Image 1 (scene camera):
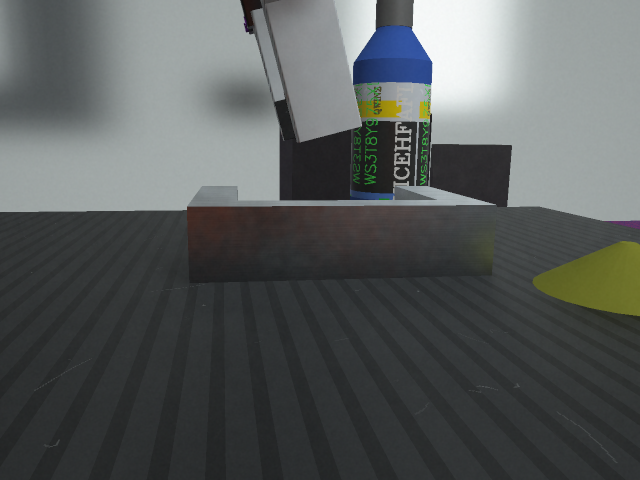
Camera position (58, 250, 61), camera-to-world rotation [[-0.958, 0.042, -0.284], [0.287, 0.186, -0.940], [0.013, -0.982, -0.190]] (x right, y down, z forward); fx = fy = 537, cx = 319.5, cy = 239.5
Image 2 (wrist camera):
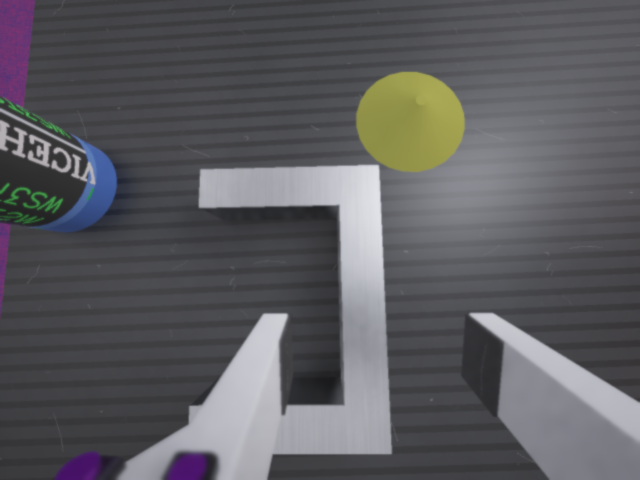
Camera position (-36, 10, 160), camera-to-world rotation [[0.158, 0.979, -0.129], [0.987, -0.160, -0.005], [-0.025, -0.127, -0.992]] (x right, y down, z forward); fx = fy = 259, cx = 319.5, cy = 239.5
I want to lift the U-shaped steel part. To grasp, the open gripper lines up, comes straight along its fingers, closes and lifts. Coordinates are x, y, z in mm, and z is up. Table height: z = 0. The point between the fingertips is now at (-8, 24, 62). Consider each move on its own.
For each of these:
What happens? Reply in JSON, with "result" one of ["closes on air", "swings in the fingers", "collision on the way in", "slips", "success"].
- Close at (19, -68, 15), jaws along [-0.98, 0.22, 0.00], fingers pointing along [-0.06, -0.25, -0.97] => {"result": "swings in the fingers"}
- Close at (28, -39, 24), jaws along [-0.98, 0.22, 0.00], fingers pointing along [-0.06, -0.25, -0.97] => {"result": "slips"}
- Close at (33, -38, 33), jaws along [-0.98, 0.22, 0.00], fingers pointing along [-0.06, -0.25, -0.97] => {"result": "slips"}
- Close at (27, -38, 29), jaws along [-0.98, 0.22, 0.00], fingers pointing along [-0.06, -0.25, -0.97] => {"result": "slips"}
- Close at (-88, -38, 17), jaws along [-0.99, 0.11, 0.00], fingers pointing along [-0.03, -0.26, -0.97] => {"result": "swings in the fingers"}
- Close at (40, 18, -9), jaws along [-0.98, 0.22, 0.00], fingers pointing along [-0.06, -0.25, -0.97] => {"result": "collision on the way in"}
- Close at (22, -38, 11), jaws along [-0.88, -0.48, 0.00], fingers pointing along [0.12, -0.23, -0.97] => {"result": "collision on the way in"}
